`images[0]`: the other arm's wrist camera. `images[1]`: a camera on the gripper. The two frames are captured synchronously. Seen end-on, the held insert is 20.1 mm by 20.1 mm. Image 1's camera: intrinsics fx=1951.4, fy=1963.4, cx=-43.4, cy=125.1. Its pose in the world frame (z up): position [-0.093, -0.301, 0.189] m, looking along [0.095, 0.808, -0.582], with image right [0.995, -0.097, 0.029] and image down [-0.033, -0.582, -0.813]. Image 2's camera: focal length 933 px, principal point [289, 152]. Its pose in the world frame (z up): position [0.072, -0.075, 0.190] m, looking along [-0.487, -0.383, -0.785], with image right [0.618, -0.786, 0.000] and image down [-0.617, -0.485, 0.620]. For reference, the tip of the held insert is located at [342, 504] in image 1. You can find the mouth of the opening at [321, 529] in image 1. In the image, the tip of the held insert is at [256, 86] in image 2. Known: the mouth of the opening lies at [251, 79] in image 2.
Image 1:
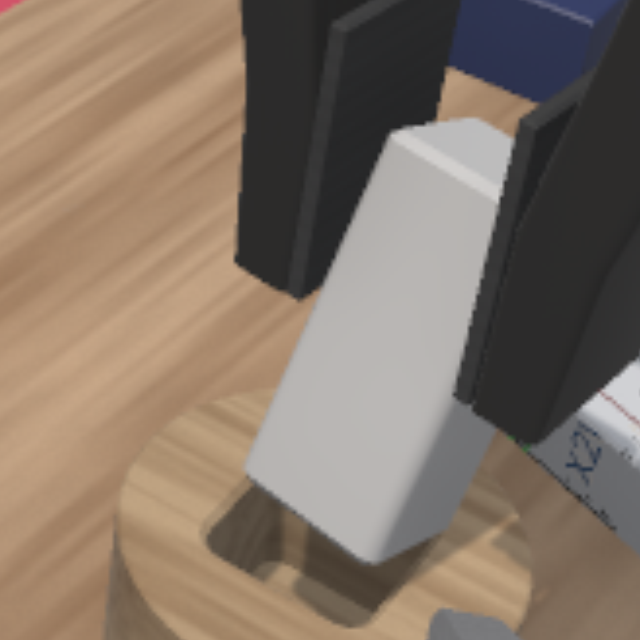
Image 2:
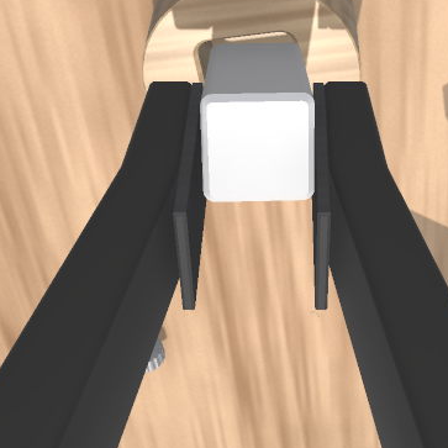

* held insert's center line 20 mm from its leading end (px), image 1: [407, 365]
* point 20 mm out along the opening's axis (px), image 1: [345, 409]
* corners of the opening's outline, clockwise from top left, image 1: [289, 439], [444, 521], [358, 630], [198, 538]
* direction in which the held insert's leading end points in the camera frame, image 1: [-0.31, 0.88, 0.37]
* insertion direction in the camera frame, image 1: [-0.03, 0.81, 0.58]
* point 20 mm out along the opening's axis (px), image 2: [248, 131]
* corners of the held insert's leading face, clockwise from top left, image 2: [215, 48], [295, 46], [295, 123], [218, 124]
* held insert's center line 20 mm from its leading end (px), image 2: [257, 109]
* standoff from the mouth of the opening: 0.46 cm
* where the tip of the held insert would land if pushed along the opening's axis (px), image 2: [257, 74]
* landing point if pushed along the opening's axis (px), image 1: [336, 531]
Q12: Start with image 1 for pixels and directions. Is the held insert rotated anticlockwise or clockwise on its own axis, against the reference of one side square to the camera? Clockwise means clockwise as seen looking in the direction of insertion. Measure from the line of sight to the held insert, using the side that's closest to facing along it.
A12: clockwise
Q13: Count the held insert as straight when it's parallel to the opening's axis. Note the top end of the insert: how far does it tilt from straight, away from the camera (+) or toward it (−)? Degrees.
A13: 17°
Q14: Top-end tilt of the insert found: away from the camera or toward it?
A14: The top end is tilted 17° away from the camera.
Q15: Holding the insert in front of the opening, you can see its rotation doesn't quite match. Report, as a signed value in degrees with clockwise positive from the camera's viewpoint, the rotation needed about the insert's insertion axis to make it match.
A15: -8 degrees
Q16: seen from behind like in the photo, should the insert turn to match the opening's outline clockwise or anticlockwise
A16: anticlockwise
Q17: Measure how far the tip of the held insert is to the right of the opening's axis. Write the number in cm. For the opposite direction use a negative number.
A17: 0.17
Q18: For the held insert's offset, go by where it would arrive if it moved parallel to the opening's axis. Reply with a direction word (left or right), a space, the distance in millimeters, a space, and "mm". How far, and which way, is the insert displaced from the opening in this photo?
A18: right 1.7 mm
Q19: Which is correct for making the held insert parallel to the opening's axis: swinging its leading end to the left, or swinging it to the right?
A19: right
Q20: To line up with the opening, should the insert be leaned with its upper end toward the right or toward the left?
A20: Its upper end should be leaned toward the left.
